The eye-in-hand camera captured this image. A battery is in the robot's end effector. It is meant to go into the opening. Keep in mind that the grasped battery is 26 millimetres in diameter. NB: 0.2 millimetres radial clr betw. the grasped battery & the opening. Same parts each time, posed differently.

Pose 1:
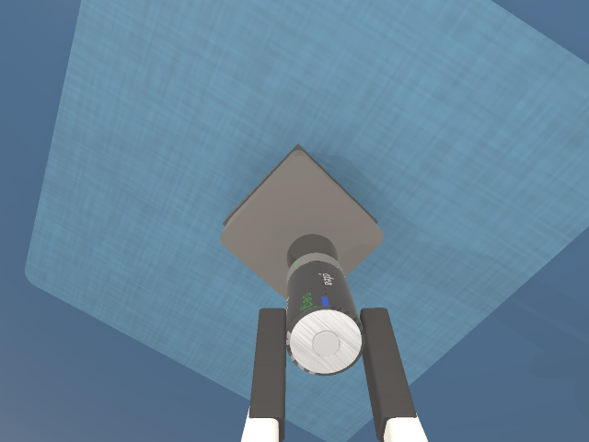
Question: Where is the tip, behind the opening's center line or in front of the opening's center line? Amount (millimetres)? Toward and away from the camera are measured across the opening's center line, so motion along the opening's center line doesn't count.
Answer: 0 mm
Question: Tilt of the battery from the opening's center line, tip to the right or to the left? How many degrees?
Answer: 0°
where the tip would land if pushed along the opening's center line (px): (312, 258)
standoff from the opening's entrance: 27 mm

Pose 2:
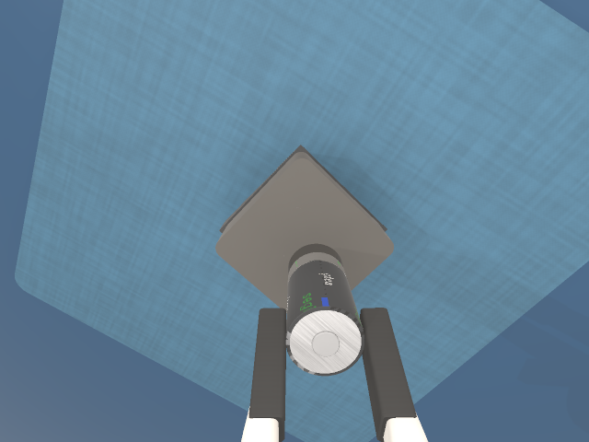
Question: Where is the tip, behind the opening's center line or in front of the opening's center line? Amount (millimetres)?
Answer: 0 mm
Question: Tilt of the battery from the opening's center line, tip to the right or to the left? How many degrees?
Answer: 0°
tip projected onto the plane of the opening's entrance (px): (315, 270)
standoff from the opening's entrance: 10 mm

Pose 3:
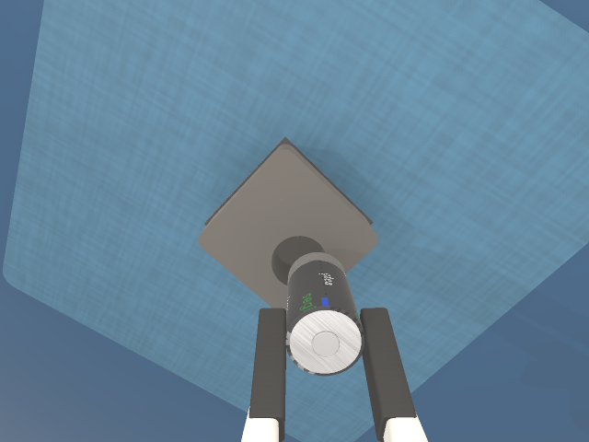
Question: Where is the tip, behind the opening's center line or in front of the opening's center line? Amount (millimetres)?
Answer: 5 mm behind
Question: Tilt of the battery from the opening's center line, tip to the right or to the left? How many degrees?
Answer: 0°
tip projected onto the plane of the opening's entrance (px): (315, 270)
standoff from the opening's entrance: 10 mm

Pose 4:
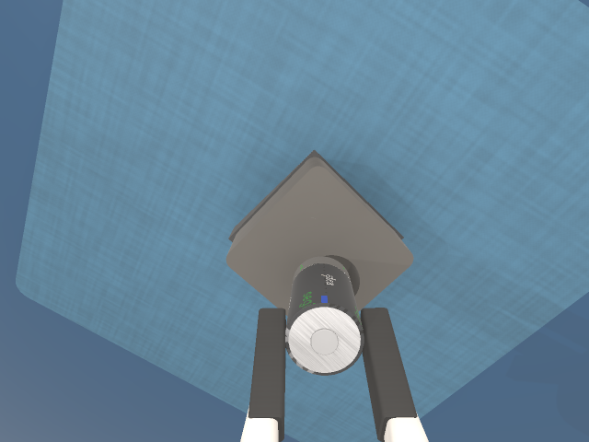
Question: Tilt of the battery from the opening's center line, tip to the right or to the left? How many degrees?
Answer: 2° right
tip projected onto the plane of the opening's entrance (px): (321, 282)
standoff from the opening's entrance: 1 mm
